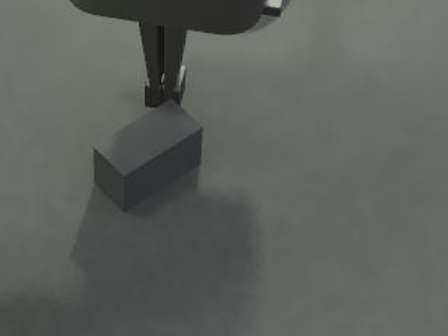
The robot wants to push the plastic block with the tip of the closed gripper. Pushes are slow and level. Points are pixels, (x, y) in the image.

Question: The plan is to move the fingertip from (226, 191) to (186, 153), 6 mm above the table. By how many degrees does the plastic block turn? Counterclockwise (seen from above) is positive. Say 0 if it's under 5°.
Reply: 28
